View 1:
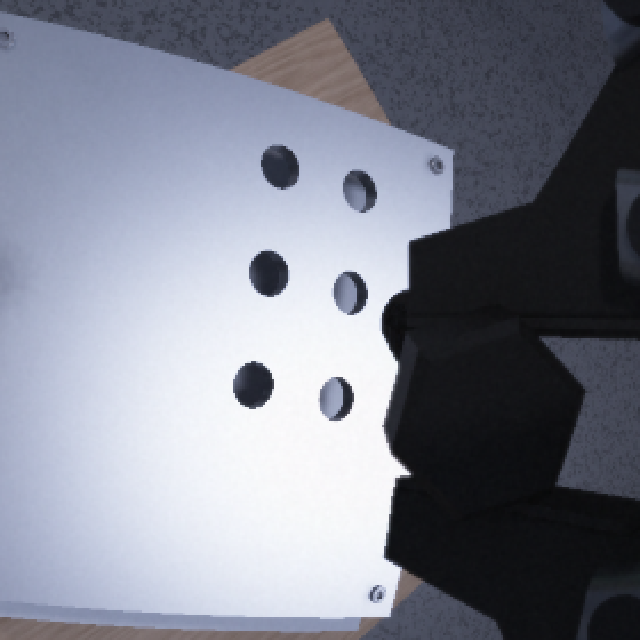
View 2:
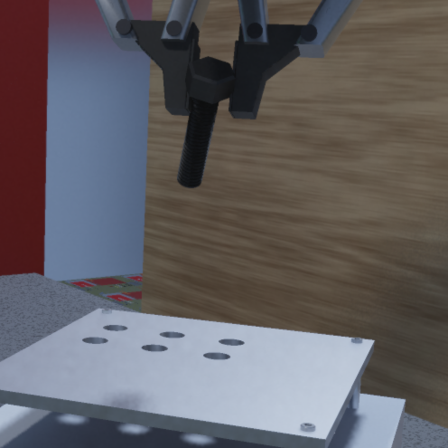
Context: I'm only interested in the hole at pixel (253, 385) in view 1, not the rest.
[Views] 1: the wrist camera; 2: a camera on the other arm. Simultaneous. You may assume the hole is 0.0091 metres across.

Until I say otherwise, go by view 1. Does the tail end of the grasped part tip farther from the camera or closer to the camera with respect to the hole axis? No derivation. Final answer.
Closer
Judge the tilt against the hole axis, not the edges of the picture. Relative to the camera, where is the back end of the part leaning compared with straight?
Toward the camera
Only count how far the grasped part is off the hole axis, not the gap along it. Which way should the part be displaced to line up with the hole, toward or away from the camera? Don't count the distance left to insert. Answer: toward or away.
away
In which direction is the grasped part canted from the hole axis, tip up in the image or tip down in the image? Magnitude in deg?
12.3 degrees up
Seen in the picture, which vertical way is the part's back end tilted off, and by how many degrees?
Down, 12.3°
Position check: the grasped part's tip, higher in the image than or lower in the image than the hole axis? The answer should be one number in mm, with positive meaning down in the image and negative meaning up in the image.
-10
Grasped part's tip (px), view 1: (412, 321)
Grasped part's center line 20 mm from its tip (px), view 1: (440, 357)
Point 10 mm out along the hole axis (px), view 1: (279, 388)
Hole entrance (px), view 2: (216, 356)
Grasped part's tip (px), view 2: (189, 180)
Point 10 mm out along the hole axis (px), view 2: (218, 326)
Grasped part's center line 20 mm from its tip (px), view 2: (199, 128)
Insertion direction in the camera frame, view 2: [-0.03, 0.98, 0.19]
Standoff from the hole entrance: 58 mm
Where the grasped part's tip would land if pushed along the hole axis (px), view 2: (181, 361)
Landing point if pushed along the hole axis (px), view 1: (209, 329)
